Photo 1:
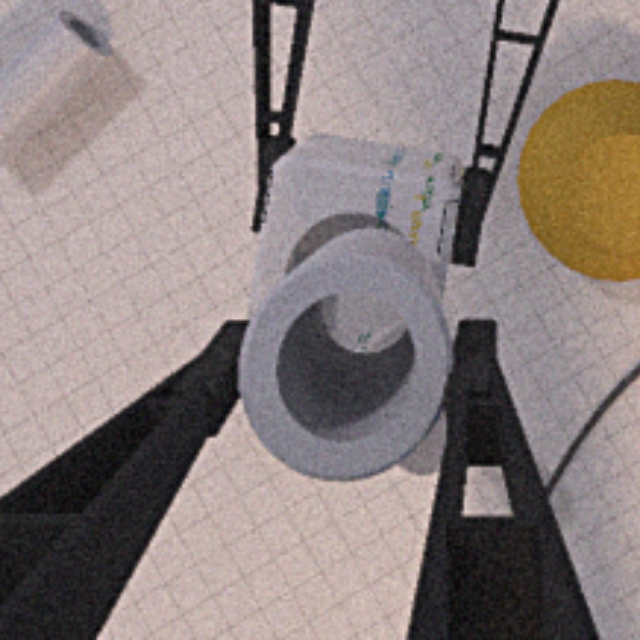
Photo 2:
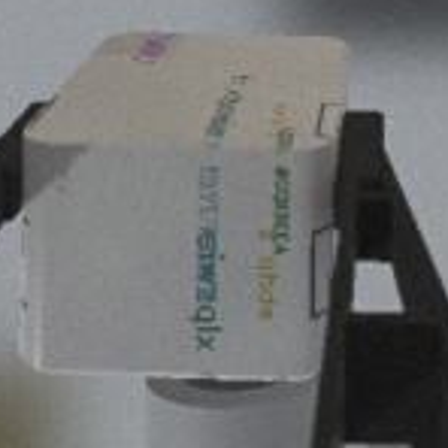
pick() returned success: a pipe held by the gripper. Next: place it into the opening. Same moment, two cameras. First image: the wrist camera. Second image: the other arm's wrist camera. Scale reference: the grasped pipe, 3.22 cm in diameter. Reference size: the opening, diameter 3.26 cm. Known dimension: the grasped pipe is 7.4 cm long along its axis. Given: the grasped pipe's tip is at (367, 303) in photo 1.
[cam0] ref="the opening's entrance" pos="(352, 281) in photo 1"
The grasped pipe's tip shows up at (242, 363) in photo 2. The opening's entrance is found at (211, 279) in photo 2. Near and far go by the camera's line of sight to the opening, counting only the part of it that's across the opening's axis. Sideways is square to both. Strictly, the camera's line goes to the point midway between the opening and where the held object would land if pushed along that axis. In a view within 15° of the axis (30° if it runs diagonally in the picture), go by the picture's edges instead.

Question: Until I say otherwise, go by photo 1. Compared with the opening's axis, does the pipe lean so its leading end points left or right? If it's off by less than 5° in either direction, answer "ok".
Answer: ok

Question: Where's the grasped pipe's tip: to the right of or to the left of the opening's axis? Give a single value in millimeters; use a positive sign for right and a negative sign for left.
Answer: +5.3

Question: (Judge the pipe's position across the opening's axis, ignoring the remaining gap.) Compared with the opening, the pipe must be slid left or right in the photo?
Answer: Left

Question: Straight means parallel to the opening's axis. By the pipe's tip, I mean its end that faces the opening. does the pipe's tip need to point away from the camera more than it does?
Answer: no

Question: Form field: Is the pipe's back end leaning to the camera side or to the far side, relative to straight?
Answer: The back end leans 13° to the camera side.
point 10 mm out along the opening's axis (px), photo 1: (345, 295)
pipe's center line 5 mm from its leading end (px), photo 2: (243, 397)
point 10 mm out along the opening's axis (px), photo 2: (210, 338)
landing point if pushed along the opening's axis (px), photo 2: (244, 282)
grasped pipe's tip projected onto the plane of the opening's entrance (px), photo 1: (376, 283)
